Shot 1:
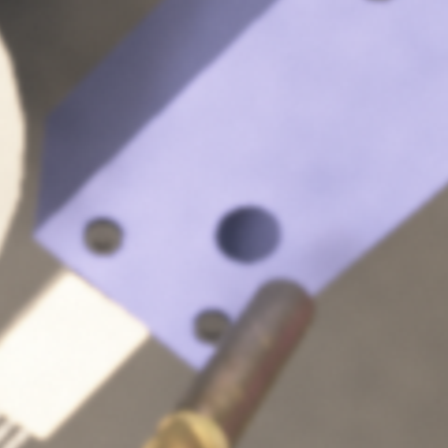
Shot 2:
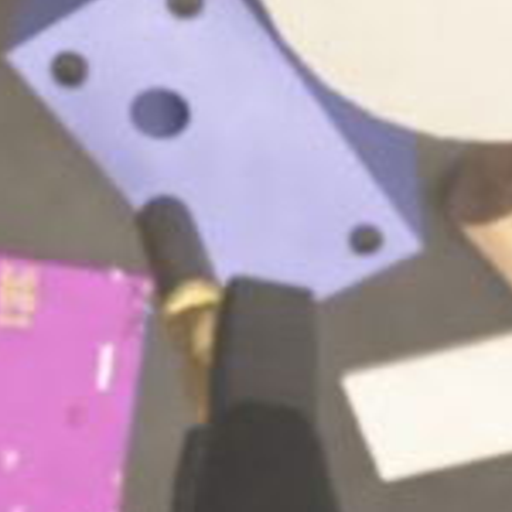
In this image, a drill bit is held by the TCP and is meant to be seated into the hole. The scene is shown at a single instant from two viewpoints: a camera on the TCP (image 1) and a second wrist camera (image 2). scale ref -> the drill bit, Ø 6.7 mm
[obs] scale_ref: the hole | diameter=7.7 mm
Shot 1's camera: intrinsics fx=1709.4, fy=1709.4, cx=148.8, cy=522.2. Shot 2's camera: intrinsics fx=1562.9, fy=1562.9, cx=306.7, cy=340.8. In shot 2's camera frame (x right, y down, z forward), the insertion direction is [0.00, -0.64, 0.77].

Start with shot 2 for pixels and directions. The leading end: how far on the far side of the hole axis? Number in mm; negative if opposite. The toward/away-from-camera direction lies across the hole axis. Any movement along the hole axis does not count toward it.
+3
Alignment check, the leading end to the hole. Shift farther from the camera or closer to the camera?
Closer
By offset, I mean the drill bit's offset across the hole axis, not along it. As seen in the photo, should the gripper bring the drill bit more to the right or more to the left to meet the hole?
It should bring it more to the left.
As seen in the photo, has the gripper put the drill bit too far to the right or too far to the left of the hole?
It has put it too far to the right.
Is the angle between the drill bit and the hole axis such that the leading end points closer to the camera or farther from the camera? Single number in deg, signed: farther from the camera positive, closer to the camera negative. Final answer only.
+19
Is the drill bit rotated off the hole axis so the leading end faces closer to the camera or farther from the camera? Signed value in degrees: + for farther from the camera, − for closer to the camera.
+19
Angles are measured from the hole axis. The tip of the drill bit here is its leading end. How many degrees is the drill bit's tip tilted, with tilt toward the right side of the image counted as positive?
-8°
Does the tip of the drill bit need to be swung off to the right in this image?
Yes.
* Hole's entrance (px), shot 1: (247, 234)
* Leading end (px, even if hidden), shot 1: (285, 305)
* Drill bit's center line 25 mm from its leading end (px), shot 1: (211, 416)
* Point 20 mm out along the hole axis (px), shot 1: (256, 333)
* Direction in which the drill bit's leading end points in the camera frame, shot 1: [0.33, -0.51, 0.80]
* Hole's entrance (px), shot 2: (160, 113)
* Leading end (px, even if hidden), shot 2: (163, 220)
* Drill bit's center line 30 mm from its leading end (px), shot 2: (196, 310)
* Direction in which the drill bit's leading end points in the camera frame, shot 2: [-0.19, -0.37, 0.91]
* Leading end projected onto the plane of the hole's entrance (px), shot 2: (174, 137)
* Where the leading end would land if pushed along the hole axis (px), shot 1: (275, 216)
